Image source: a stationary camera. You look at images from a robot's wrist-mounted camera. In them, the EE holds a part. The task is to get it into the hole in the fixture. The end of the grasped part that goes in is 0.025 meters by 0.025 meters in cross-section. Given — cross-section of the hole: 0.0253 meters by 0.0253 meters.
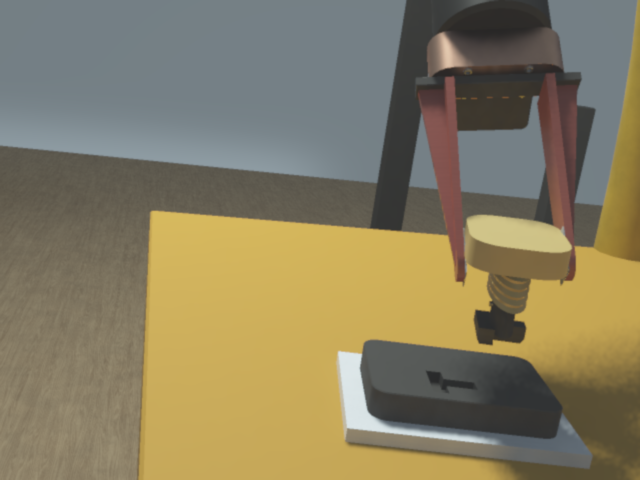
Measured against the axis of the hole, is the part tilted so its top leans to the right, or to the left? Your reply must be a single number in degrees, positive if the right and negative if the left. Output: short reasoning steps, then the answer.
Tip at [498, 337]
50 mm back along its center line: [514, 247]
If it were straight, that would be at [517, 246]
The difference has a component of 3.2 px to the left
At about 2.04 px/mm, that's 3.2 / 2.04 = 1.6 mm
Its top leans asin(1.6 / 50) = 2° that way, so its tip points to the right
Answer: -2
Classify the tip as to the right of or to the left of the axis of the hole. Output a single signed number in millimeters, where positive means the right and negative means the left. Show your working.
Tip at [498, 337], hole at [452, 383]
Gap along the axis ≈ 27.9 mm
Pushed straight in, it lands at [487, 386]
Its miss has a component of 35.0 px to the right
Scale that way ≈ 1.93 px/mm
Offset = 35.0 / 1.93 = 18.1 mm
Answer: 18.1
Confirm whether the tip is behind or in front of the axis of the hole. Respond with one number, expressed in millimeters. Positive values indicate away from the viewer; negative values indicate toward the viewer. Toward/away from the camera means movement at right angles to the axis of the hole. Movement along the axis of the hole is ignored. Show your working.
Tip at [498, 337], hole at [452, 383]
Gap along the axis ≈ 27.9 mm
Pushed straight in, it lands at [487, 386]
Its miss has a component of 5.5 px away from the viewer
Scale that way ≈ 0.75 px/mm
Offset = 5.5 / 0.75 = 7.3 mm
Answer: 7.3
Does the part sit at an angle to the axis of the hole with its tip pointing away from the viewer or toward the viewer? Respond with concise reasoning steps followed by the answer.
If it were straight, the part would be seen about 71° from end-on
It's seen about 67° from end-on
Its top leans 71 - 67 = 4° toward the viewer, so its tip points away from the viewer
Answer: Away
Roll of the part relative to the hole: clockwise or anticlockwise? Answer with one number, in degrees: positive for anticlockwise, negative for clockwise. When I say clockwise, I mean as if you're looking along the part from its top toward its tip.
-9
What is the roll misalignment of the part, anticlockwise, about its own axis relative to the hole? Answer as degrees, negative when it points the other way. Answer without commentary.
-9
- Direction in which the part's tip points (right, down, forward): [-0.09, 0.95, 0.30]
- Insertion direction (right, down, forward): [-0.14, 0.96, 0.25]
